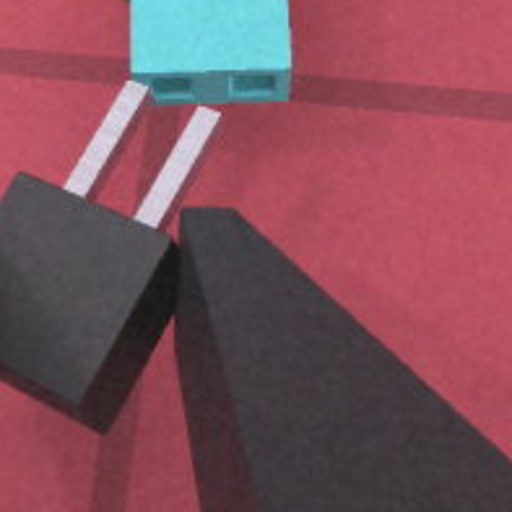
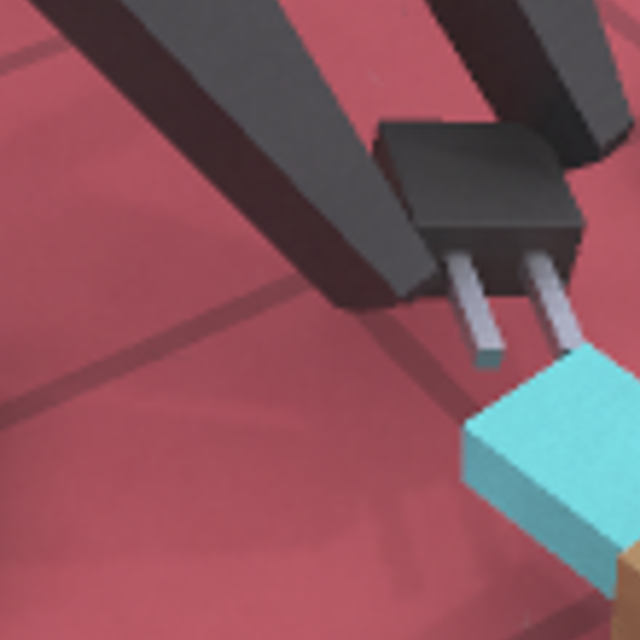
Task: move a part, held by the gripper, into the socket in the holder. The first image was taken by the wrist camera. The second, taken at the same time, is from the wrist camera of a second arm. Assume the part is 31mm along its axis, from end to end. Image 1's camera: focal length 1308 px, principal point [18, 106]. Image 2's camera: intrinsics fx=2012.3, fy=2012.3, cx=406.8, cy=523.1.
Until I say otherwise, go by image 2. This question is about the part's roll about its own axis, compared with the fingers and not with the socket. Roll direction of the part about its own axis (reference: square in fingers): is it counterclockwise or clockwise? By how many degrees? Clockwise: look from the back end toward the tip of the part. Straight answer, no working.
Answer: counterclockwise, 20°
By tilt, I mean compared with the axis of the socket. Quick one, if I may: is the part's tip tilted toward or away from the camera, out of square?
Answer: Toward
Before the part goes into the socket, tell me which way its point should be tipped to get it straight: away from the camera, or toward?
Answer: Away
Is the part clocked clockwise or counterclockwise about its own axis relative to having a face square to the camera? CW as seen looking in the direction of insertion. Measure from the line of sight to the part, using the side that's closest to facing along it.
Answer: counterclockwise
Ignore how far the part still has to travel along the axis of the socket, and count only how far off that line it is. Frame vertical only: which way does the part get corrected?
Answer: Toward the bottom
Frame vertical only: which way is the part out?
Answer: Toward the top
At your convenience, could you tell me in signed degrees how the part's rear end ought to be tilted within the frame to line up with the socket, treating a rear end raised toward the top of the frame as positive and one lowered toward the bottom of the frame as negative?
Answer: -22°
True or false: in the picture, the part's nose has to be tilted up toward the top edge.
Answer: True
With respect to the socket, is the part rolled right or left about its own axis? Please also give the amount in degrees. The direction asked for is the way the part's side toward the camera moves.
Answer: right, 12°
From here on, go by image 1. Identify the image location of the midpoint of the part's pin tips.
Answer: [176, 102]
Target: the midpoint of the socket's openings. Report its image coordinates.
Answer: [211, 87]
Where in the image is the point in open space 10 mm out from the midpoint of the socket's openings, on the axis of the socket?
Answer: [214, 180]
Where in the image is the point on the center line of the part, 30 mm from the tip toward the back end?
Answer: [19, 371]
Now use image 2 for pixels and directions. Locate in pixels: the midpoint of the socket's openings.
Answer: [524, 411]
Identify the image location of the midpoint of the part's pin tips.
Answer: [531, 358]
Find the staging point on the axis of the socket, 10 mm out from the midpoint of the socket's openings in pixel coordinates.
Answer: [449, 355]
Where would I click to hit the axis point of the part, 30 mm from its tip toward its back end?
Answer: [453, 162]
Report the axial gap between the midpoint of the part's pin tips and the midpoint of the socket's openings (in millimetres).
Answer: 2.7 mm
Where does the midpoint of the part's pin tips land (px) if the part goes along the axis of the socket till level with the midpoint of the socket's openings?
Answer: [552, 373]
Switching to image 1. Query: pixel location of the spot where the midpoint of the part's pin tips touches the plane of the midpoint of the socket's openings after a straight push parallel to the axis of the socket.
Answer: [176, 77]
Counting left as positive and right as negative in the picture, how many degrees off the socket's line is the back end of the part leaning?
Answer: 29°
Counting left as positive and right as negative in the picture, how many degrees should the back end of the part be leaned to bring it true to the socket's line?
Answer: -29°
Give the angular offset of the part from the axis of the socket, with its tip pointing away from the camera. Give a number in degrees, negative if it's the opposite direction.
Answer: -2
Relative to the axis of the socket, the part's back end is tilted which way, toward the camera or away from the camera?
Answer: away
